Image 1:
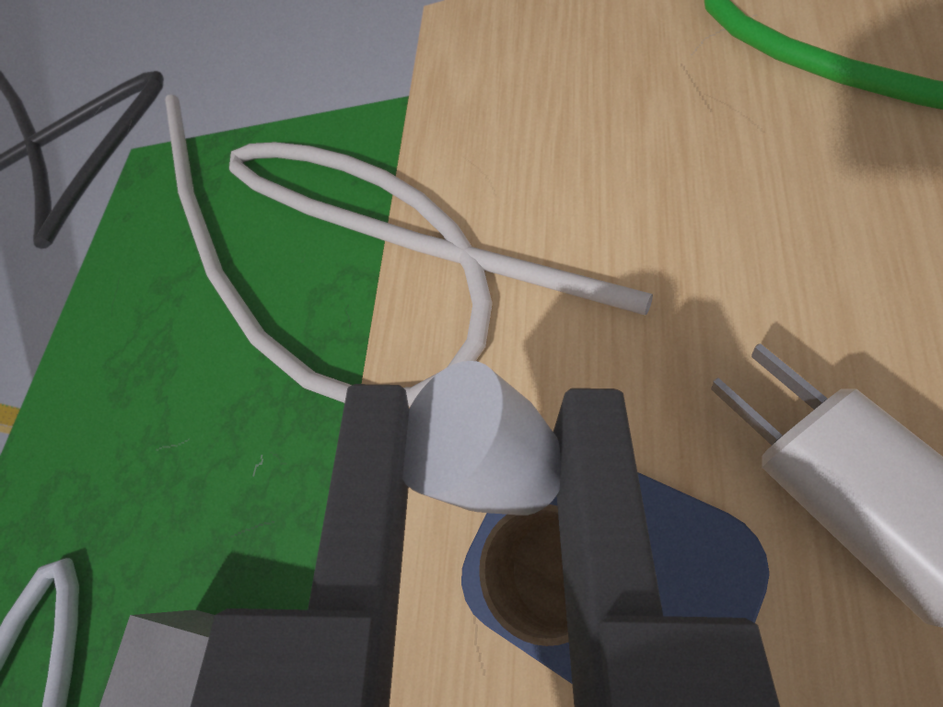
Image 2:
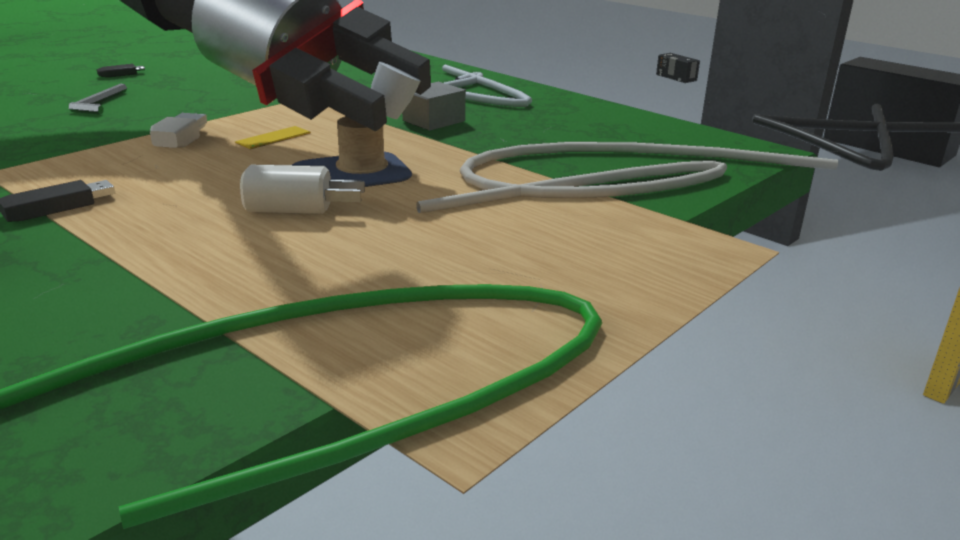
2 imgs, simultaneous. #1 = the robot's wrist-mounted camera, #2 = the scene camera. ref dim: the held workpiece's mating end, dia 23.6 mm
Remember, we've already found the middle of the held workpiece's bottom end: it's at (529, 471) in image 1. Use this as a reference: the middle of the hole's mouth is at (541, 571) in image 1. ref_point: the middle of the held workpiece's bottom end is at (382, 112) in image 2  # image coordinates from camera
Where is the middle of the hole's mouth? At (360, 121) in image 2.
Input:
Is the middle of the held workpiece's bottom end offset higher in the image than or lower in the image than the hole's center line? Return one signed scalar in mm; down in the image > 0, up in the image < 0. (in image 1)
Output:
-18.7
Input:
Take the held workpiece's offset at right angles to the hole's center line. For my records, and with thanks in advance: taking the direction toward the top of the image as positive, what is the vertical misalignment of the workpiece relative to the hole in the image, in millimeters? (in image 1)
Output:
+18.7 mm
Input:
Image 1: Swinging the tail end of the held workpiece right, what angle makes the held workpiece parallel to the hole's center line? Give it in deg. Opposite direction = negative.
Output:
23
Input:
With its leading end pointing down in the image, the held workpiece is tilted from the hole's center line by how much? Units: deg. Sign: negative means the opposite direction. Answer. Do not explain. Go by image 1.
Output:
12
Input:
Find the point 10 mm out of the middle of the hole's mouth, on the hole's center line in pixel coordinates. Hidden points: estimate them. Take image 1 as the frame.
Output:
(531, 571)
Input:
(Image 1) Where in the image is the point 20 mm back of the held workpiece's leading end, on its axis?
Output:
(463, 434)
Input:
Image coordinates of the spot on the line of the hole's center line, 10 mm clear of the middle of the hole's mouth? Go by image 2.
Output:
(359, 104)
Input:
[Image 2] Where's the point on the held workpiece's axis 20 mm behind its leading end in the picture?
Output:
(396, 79)
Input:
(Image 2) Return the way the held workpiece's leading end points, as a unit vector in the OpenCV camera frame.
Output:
[-0.42, 0.88, 0.25]
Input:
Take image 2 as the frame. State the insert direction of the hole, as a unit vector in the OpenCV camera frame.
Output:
[-0.02, 0.89, 0.46]
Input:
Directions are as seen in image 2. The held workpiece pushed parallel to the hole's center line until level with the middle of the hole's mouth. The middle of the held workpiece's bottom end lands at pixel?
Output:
(383, 127)
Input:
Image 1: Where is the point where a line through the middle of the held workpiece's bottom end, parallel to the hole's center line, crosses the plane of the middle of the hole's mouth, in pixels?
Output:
(538, 478)
